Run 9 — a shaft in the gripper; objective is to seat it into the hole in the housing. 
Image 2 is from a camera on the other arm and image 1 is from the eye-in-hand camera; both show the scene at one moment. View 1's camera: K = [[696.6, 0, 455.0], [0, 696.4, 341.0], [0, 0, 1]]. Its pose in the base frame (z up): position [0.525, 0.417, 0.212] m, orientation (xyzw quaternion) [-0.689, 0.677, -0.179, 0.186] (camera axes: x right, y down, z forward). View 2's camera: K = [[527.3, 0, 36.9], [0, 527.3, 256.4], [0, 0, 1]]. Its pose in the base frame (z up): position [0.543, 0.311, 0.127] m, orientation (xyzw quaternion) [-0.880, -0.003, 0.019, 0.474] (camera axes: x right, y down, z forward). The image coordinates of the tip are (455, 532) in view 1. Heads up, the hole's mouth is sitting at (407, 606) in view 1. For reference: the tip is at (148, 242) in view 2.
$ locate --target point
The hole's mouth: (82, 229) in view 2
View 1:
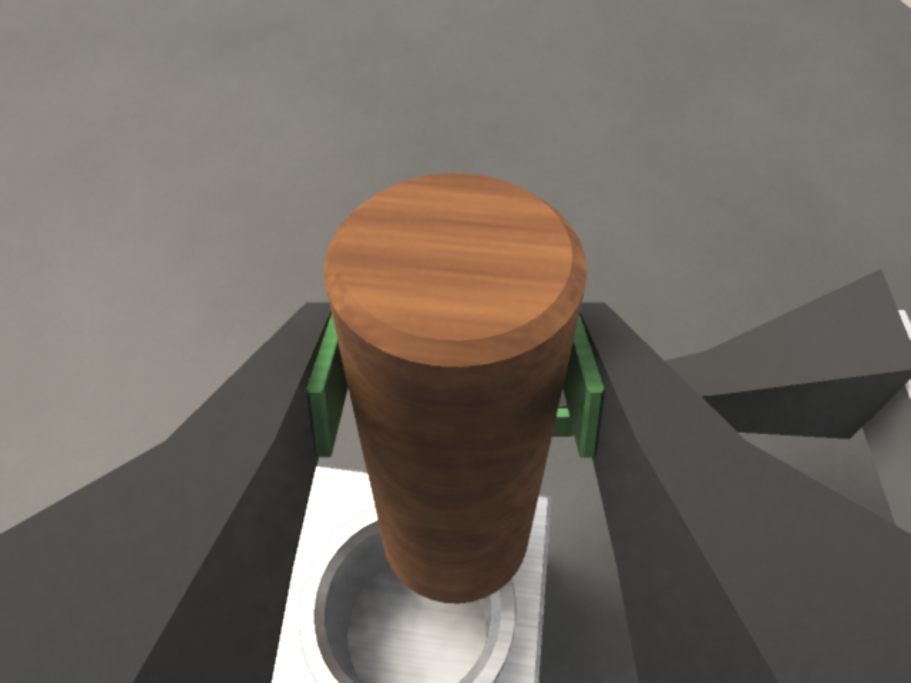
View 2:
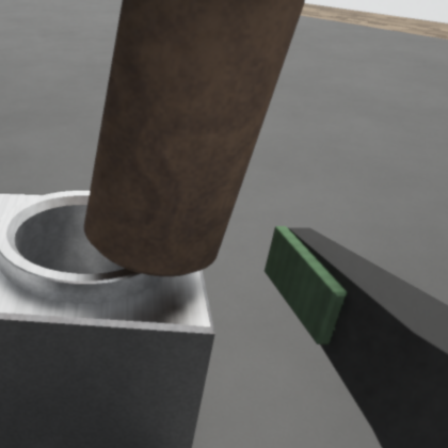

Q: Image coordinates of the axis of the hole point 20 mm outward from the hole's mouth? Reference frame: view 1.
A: (400, 587)
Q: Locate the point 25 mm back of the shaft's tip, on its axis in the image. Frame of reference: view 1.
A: (455, 480)
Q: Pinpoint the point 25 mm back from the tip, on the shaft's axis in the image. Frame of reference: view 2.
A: (173, 143)
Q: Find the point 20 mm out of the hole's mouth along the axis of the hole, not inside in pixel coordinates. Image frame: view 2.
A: (83, 156)
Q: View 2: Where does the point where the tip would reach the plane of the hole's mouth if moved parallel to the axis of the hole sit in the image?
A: (147, 249)
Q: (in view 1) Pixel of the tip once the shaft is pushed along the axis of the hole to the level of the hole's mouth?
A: (455, 534)
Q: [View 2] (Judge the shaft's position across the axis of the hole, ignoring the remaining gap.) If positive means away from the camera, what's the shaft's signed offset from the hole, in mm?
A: -7.8 mm
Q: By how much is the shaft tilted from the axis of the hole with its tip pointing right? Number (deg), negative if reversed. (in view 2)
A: -7
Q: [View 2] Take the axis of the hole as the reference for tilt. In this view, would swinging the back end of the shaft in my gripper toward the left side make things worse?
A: No
